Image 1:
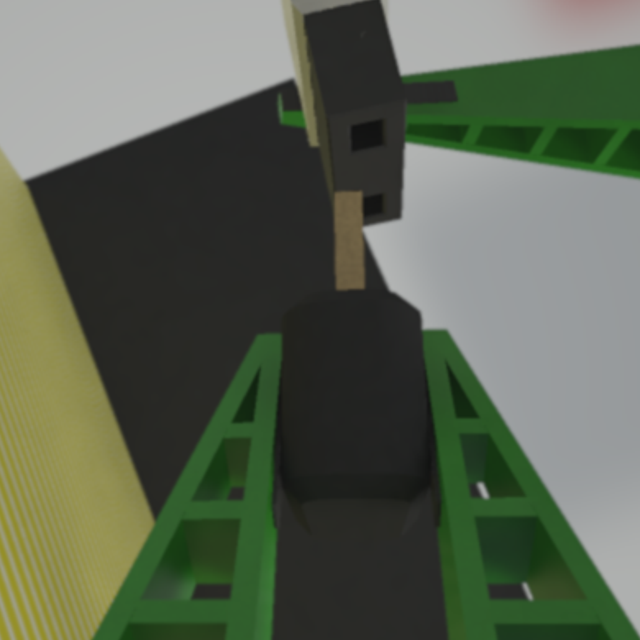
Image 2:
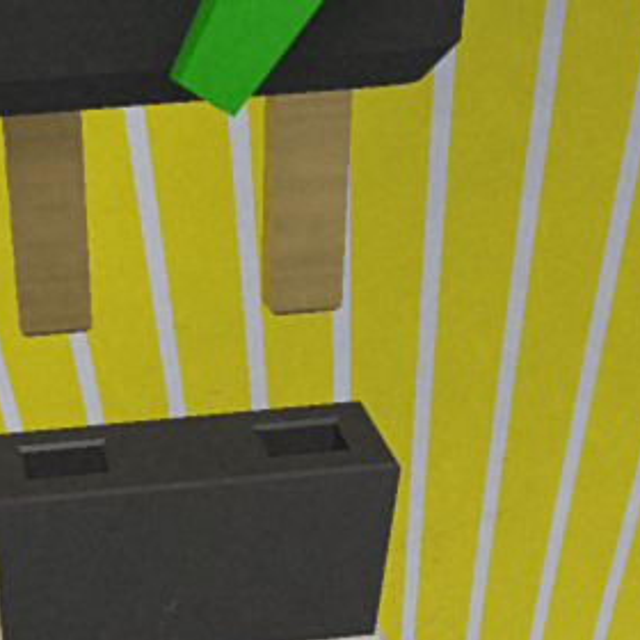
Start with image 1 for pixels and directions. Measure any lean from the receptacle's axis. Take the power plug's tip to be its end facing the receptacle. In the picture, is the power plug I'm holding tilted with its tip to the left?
No
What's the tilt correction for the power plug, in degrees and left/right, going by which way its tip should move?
10° left
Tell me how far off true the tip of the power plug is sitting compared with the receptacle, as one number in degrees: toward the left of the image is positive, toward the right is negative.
-10°
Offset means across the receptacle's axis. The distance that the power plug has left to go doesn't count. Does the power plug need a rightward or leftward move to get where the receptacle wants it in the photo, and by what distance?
Rightward, 5.3 mm
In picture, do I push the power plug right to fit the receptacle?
Yes
